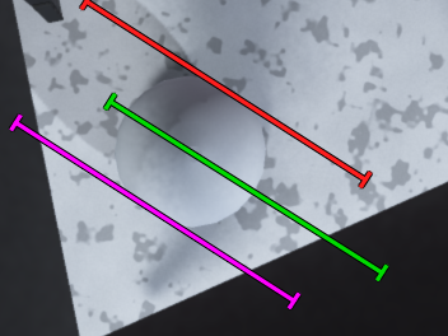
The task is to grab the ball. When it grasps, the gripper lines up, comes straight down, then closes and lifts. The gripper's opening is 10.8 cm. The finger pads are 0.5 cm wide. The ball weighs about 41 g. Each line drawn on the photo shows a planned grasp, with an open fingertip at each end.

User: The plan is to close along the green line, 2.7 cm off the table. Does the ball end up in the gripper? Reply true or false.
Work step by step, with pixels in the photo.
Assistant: Open fingertips: (110, 101) and (382, 272)
Way in: clear.
The fingers overlap it by 2.3 cm from their tips.
Width at the pads: 5.0 cm
Once gripped, the pads press on it about 10° from head-on.
Weight: about 41 g
Center of mass: (190, 151), 0.1 cm horizontally from the middle of where it's gripped
The pads can hold that.
Answer: true
